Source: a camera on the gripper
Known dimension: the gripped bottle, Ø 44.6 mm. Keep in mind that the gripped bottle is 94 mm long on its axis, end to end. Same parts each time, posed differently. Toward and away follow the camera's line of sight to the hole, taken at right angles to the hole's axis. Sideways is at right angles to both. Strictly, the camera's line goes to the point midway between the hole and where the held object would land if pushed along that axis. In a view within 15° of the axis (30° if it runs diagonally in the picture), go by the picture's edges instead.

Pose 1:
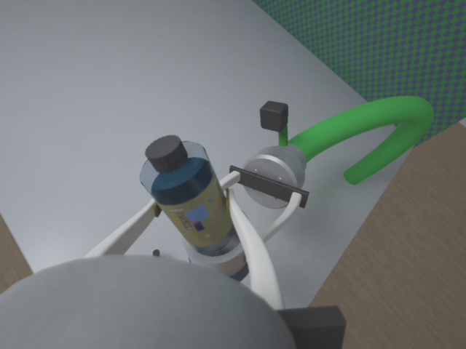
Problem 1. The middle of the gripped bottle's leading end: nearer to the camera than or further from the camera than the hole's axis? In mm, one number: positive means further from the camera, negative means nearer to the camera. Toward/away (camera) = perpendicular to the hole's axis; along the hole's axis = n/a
-2.7

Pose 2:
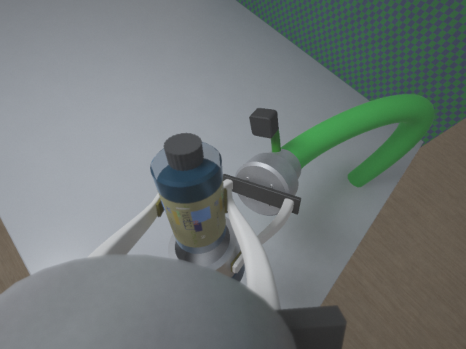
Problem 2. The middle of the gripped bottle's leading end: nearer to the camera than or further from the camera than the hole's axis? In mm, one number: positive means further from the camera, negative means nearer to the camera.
1.9
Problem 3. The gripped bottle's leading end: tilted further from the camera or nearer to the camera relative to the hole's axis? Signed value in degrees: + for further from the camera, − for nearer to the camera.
5
